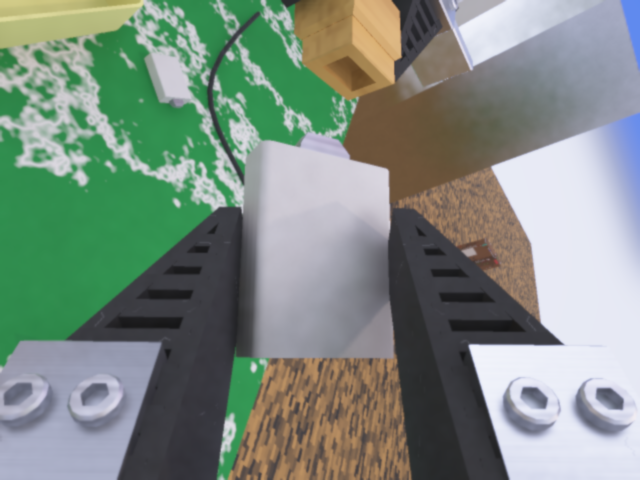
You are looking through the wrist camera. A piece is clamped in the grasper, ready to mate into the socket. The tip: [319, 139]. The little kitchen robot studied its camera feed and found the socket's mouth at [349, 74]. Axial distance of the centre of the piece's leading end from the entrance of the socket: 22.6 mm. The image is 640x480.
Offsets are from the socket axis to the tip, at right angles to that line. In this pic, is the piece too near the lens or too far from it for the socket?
Too near
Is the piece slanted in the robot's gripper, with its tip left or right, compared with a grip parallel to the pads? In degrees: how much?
0 deg
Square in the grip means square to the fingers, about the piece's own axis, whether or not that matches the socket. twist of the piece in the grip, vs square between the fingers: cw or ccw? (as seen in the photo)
cw
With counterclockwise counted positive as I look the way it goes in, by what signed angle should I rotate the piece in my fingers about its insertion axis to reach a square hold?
28°
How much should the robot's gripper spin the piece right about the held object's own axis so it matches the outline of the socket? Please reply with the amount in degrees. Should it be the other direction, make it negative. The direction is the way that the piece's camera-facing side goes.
25
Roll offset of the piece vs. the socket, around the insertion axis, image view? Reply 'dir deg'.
ccw 25
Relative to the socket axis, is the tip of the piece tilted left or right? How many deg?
0 deg
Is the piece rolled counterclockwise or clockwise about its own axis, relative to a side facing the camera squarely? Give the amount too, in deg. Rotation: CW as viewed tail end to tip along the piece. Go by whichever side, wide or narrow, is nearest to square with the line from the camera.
Clockwise, 29 deg
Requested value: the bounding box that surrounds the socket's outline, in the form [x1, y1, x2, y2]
[322, 55, 376, 91]
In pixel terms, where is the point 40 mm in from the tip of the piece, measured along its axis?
[317, 324]
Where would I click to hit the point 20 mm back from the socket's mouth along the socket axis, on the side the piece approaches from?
[350, 148]
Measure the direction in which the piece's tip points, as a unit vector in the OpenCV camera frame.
[0.01, -0.97, 0.24]
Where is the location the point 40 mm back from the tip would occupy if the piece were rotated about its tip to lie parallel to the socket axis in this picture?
[317, 324]
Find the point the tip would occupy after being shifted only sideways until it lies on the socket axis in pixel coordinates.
[350, 158]
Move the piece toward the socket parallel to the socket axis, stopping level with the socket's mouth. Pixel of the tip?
[320, 49]
